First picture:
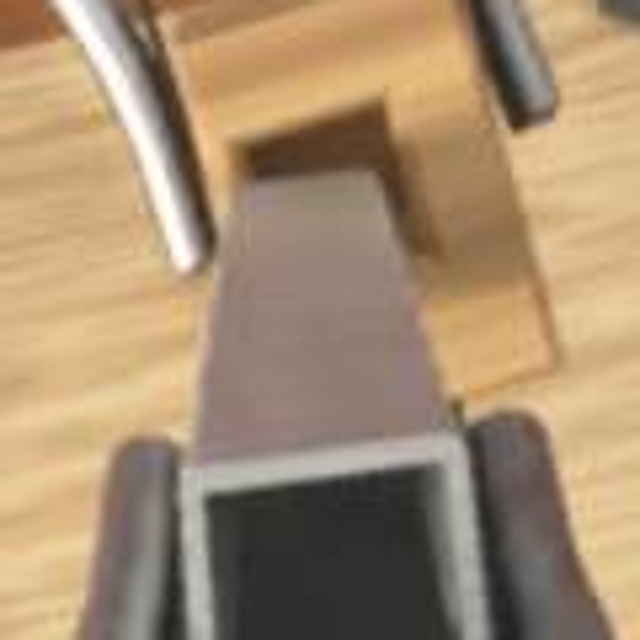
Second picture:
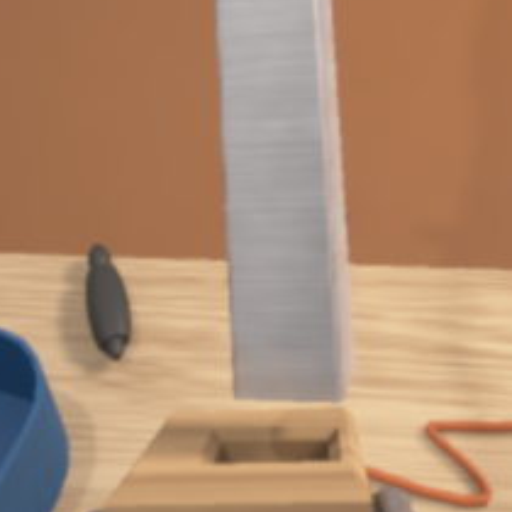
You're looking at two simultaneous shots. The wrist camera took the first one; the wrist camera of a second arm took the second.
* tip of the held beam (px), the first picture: (308, 261)
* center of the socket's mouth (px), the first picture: (335, 205)
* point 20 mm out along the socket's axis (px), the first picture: (345, 259)
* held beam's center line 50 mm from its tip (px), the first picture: (317, 367)
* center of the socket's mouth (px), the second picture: (272, 443)
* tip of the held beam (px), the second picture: (296, 381)
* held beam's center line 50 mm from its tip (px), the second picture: (281, 113)
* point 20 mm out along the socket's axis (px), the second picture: (267, 325)
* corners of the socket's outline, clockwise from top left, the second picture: (221, 430), (327, 428), (330, 458), (208, 460)
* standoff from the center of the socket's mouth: 10 mm
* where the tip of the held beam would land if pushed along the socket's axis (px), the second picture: (299, 439)
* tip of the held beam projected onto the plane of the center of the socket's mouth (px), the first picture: (304, 234)
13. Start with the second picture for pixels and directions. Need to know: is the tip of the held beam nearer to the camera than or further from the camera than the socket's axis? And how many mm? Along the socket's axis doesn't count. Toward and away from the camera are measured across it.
further, 2 mm
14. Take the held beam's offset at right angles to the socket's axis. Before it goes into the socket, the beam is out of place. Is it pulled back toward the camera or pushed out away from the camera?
Pushed out
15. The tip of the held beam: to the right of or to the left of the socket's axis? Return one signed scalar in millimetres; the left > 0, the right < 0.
-5
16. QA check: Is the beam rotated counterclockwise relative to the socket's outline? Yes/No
No
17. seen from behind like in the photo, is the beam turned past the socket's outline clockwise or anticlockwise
clockwise
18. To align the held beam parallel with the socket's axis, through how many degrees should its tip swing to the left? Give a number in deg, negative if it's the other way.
+1
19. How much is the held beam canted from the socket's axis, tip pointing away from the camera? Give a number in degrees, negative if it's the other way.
+8
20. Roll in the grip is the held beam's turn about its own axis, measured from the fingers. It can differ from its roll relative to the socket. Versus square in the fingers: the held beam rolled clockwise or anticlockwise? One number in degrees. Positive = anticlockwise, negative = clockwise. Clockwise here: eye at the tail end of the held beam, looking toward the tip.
+3
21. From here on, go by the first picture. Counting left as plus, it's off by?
5 mm
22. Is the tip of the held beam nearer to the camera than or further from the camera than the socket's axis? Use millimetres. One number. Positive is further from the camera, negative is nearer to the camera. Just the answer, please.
+3
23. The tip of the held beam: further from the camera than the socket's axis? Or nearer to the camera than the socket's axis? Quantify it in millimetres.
further, 3 mm
